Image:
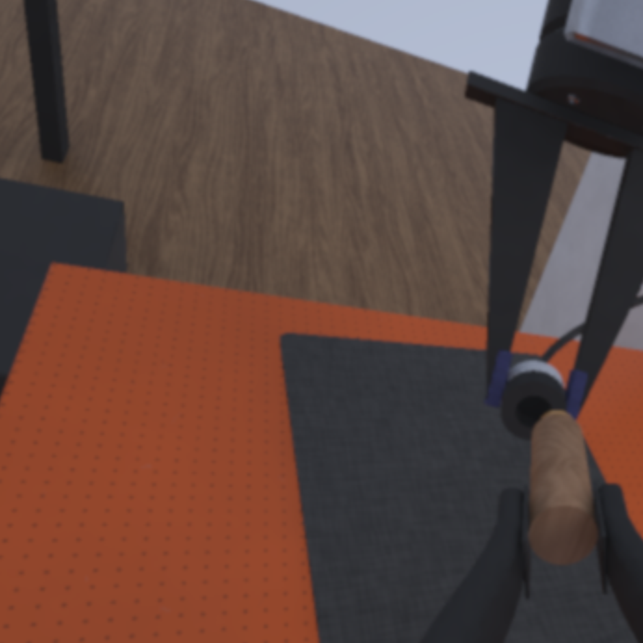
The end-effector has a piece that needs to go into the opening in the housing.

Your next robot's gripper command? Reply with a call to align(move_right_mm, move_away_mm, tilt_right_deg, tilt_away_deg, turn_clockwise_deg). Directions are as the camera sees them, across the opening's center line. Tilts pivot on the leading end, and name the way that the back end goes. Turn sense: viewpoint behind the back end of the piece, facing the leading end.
align(-8.9, 7.4, 1, 7, 0)
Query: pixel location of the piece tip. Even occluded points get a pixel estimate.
(556, 426)
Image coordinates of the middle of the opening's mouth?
(534, 412)
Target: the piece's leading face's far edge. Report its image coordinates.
(557, 441)
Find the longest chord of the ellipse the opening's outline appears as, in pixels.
37 px
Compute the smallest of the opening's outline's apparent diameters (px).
32 px
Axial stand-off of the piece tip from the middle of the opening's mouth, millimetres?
27 mm
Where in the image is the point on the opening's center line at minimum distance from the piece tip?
(535, 444)
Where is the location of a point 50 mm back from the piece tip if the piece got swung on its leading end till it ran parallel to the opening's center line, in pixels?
(564, 501)
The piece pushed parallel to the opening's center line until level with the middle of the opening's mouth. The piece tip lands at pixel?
(553, 395)
